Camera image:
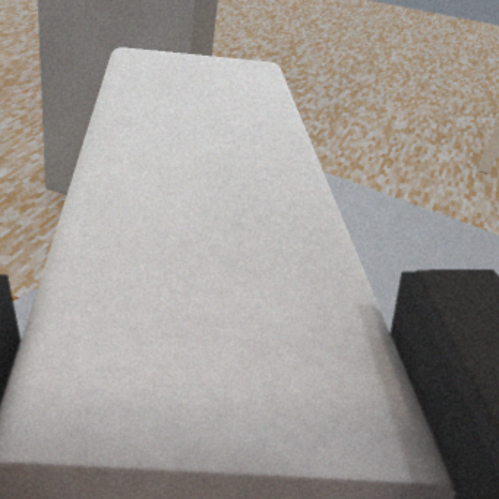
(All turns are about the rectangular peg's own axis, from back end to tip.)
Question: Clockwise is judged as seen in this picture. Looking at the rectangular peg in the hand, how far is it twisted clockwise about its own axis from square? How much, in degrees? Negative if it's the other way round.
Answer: 6

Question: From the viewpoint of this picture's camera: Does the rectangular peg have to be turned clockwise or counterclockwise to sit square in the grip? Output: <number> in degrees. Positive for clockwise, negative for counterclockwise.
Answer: -6

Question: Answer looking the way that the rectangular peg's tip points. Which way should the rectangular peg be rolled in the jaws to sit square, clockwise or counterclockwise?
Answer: Counterclockwise

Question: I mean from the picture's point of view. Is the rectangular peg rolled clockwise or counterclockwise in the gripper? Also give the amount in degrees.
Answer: Clockwise, 6 degrees

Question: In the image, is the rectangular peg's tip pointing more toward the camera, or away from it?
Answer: Away
